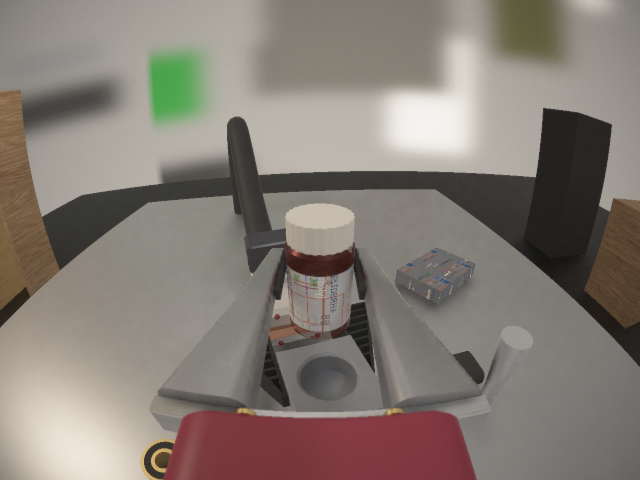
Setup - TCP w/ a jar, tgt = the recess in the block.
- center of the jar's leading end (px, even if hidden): (320, 321)
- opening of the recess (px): (328, 375)
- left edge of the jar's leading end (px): (294, 320)
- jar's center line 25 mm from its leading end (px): (320, 284)
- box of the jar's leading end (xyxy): [294, 305, 345, 339]
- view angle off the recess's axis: 38 degrees
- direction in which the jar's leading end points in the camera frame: [0.00, 0.90, 0.44]
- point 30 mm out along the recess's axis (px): (329, 343)
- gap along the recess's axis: 44.6 mm
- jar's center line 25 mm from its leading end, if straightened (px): (320, 284)
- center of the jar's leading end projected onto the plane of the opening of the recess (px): (320, 371)
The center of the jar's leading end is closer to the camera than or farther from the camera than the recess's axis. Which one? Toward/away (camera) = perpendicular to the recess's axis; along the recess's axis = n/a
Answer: farther
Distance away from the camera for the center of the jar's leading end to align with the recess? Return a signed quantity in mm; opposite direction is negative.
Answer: -3.1
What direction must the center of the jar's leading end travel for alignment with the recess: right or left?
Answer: right
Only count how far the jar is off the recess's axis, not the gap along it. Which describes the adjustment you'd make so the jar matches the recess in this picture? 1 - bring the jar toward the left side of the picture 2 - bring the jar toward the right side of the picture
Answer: 2
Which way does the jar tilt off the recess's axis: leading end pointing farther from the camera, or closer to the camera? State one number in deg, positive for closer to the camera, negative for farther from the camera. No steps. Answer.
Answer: 0
